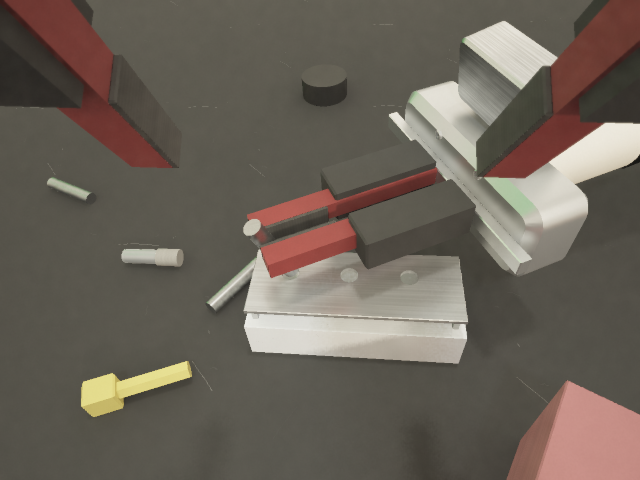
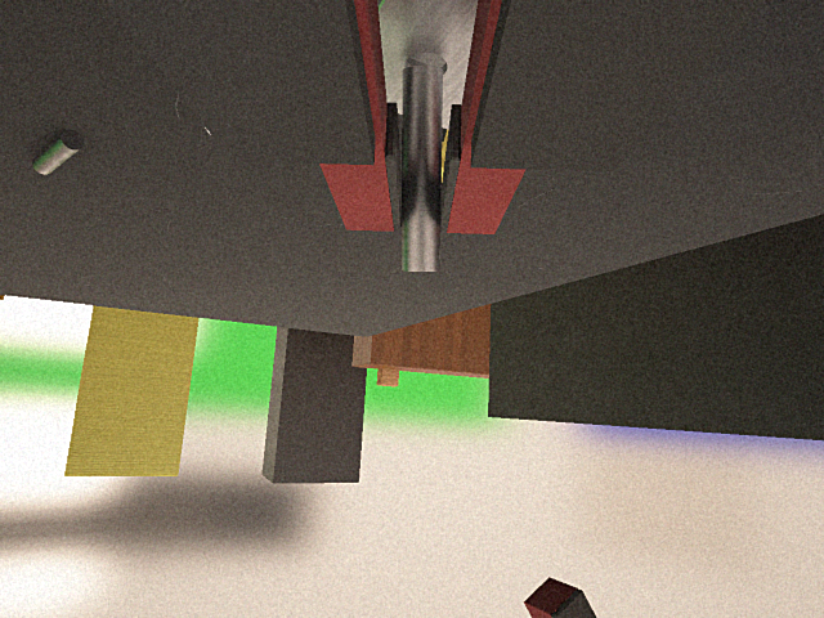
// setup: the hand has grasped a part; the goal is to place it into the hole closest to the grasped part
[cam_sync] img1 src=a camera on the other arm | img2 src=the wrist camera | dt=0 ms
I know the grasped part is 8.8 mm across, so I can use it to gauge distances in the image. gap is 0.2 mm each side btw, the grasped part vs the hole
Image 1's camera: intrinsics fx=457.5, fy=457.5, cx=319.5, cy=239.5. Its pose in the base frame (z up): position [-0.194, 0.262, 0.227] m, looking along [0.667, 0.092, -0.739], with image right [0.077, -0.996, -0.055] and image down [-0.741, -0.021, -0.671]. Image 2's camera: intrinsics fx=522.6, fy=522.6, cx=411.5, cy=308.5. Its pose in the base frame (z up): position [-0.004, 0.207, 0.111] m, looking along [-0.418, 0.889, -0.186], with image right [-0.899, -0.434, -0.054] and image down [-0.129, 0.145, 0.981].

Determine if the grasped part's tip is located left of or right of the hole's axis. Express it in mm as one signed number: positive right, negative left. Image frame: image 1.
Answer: +1

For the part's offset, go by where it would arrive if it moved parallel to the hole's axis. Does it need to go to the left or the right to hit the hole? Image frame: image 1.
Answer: left

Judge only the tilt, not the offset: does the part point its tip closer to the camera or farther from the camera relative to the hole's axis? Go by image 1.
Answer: farther

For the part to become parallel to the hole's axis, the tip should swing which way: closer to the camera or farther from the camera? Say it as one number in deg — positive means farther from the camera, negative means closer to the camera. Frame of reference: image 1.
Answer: -7

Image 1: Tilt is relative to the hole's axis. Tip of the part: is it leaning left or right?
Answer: Right.

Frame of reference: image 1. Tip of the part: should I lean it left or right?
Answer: Left.
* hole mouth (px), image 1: [290, 272]
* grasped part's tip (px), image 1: [291, 269]
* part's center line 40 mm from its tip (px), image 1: [255, 230]
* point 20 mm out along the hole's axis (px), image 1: [286, 247]
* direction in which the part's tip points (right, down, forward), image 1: [0.36, 0.49, 0.79]
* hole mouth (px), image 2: [426, 66]
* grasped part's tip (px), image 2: [422, 71]
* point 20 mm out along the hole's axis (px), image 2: [421, 151]
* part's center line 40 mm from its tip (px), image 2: [420, 257]
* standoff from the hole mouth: 2 mm
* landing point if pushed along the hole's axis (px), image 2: [423, 64]
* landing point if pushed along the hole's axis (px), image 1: [291, 271]

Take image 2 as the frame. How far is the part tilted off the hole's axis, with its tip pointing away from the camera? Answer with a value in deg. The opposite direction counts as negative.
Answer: -21

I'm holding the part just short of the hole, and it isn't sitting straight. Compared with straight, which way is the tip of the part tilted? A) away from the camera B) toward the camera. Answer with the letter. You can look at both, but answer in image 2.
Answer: B
